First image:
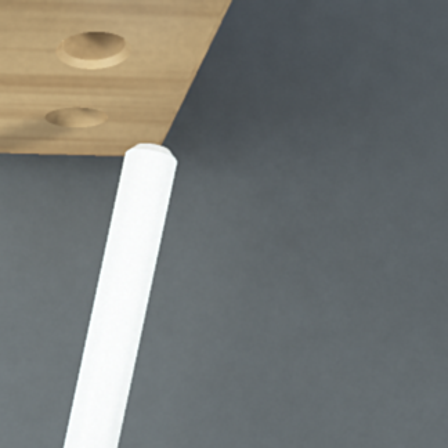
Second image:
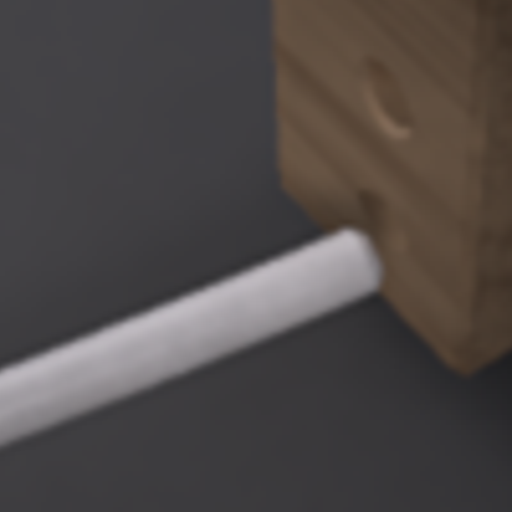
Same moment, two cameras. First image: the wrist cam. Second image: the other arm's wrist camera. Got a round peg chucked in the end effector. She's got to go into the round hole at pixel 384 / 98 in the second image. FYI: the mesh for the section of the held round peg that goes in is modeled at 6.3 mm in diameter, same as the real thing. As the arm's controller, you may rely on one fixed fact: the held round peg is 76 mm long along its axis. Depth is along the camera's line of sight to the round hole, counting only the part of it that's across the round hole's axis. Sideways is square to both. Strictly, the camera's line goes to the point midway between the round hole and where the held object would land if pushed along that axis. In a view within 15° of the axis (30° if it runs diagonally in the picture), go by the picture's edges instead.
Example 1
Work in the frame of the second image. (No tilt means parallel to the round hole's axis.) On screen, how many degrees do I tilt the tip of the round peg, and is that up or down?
4°, up

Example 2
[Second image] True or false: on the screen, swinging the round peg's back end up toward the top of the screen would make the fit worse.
True

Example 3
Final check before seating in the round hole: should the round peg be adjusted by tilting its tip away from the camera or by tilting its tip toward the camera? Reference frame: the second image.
It should be adjusted by tilting its tip 13° away from the camera.

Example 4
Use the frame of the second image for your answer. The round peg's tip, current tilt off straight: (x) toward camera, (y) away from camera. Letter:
x

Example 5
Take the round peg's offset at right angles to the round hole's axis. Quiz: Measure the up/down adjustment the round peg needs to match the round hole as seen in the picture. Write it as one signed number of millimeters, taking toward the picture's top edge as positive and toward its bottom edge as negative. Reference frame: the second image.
+13 mm
